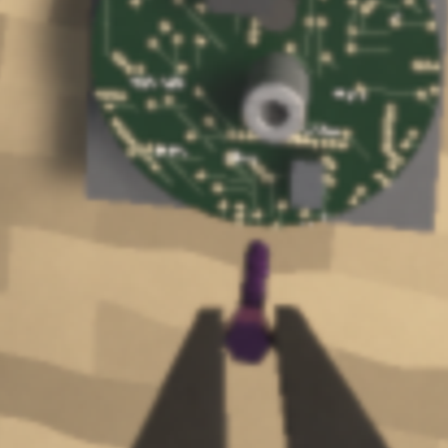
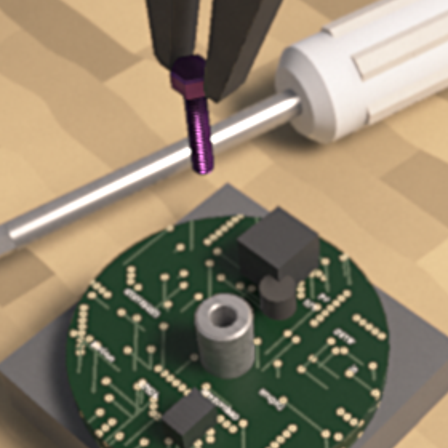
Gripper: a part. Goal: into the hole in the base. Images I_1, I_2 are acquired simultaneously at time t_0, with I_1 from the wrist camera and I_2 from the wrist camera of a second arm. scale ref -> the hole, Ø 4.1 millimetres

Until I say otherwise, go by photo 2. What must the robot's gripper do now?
It's lined up and straight, so guide it straight in.
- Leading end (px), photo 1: (257, 251)
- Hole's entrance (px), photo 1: (273, 114)
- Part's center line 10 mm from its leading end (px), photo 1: (251, 305)
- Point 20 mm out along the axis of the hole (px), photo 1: (265, 189)
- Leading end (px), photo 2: (203, 167)
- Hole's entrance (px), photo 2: (223, 315)
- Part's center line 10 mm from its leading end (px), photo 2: (196, 108)
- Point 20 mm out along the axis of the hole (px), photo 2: (213, 229)
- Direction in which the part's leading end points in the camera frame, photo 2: [0.00, 0.56, 0.83]
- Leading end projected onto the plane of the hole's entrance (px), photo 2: (220, 317)
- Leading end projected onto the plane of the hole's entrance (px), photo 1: (273, 117)
